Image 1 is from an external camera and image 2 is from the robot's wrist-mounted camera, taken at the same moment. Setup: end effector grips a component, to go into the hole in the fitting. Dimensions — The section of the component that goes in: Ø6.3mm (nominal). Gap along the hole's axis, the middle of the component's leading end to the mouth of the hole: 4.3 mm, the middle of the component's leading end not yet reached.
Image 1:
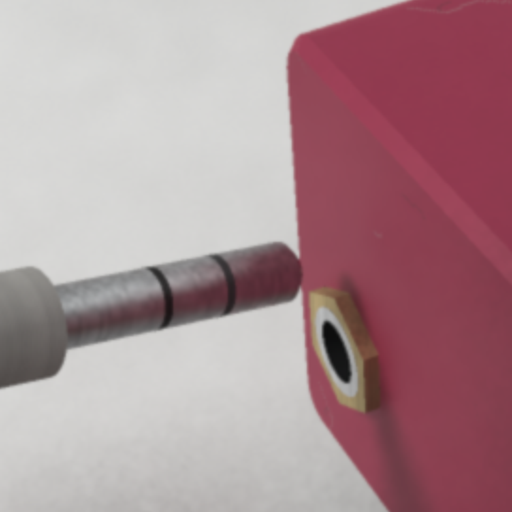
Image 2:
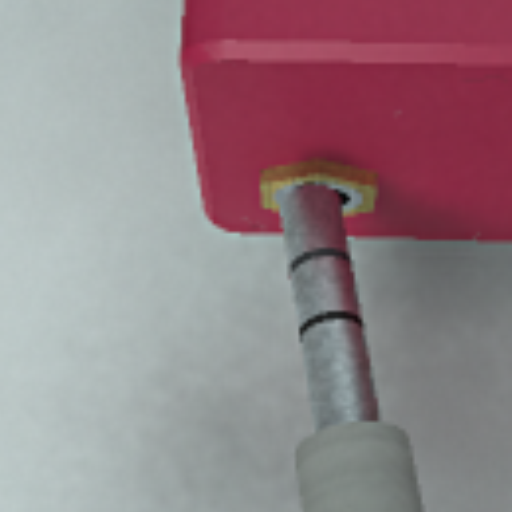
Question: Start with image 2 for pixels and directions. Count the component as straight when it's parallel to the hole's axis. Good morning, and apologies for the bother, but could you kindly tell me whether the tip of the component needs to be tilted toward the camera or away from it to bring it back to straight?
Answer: Toward
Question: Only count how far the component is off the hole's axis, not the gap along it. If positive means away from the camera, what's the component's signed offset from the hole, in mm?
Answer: -12.0 mm
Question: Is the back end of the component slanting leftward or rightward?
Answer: It slants rightward.
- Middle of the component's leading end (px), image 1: (289, 270)
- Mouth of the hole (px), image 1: (336, 351)
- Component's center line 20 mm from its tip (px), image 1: (125, 304)
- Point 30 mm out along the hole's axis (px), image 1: (74, 443)
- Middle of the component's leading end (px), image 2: (308, 196)
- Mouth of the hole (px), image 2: (317, 197)
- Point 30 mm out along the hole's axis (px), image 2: (307, 460)
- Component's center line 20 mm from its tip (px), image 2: (336, 359)
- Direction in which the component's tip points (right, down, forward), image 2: [-0.07, -0.83, 0.55]
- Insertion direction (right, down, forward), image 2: [0.07, -0.96, 0.27]
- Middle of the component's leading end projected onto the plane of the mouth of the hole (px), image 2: (309, 157)
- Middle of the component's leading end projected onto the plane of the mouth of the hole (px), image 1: (327, 257)
